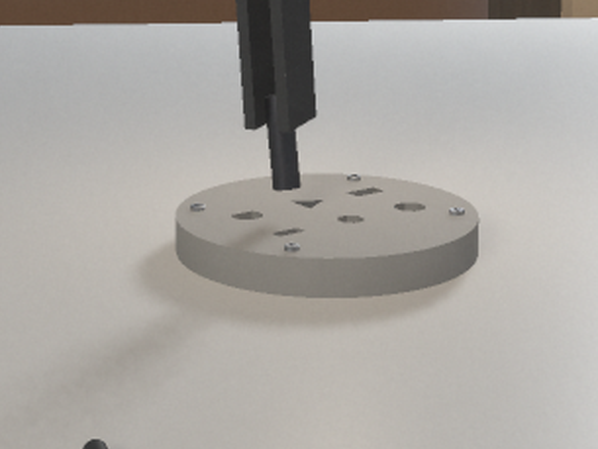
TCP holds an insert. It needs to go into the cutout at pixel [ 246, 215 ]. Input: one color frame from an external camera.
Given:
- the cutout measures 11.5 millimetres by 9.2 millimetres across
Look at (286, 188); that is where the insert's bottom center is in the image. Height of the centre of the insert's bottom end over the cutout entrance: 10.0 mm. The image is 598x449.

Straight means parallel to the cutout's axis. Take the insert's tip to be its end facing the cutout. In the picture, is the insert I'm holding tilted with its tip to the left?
No

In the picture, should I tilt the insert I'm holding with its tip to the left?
Yes

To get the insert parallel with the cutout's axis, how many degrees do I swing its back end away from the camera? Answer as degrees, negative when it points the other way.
-7

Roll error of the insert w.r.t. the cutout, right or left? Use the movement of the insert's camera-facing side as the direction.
right

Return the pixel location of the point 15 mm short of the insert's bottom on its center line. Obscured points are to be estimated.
(282, 146)

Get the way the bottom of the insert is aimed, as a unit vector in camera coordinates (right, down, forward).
[0.10, 0.99, 0.04]

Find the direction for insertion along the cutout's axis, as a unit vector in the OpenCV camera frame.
[0.01, 0.99, 0.16]

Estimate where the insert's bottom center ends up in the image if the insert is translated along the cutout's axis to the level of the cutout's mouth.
(286, 215)
